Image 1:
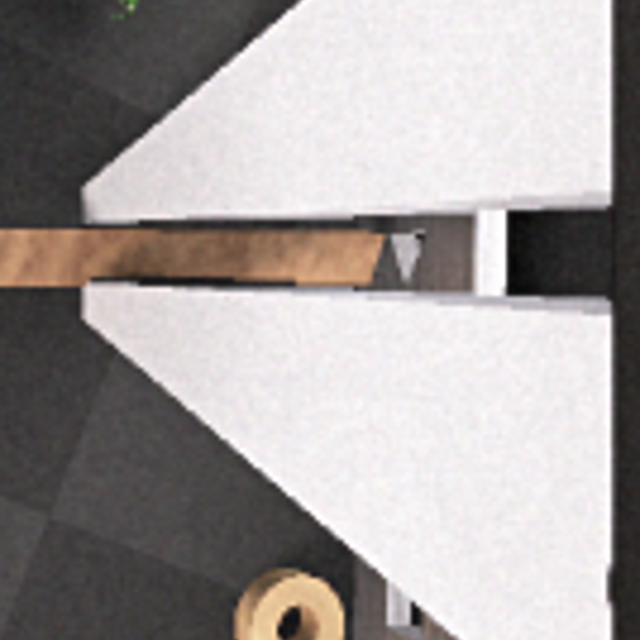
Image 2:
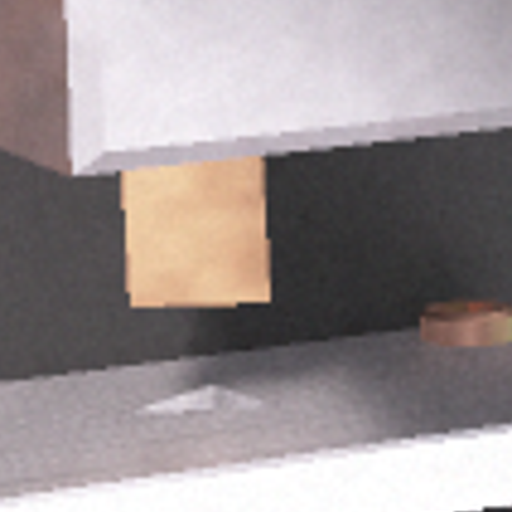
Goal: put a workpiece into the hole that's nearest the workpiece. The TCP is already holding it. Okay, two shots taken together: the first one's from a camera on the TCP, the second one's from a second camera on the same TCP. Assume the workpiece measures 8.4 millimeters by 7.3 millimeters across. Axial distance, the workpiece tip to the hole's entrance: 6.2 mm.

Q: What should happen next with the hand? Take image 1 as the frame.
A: It's lined up and straight, so guide it straight in.
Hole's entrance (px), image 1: (406, 250)
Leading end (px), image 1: (369, 250)
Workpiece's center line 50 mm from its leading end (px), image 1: (34, 248)
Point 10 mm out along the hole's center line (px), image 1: (345, 250)
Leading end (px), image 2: (202, 297)
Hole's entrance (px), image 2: (208, 401)
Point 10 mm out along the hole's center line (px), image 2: (199, 233)
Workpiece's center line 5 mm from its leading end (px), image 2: (197, 213)
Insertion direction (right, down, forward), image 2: [0.05, 1.00, -0.05]
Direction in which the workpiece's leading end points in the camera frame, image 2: [0.06, 1.00, -0.05]
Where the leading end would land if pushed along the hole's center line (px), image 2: (208, 401)
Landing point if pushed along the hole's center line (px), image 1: (406, 250)

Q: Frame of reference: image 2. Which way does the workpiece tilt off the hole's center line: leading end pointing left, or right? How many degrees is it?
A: Right, 0.3 degrees
